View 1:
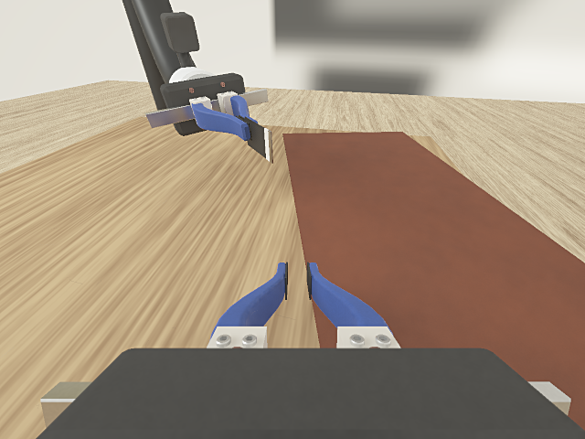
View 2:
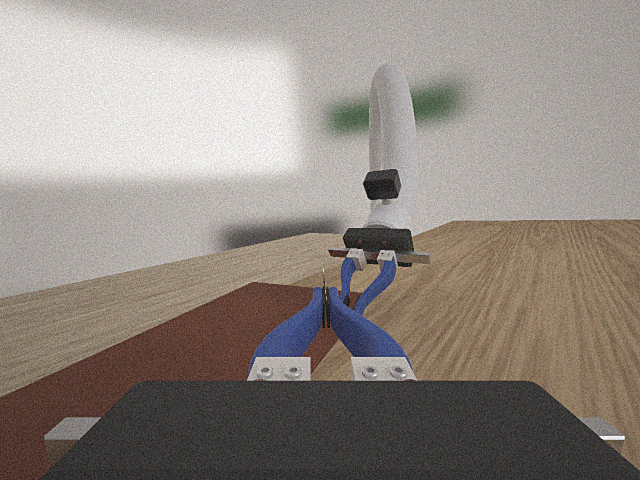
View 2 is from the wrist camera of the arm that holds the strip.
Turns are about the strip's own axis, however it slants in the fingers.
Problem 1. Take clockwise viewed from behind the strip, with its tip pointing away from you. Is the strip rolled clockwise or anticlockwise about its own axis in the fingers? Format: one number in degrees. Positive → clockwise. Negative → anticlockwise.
-5
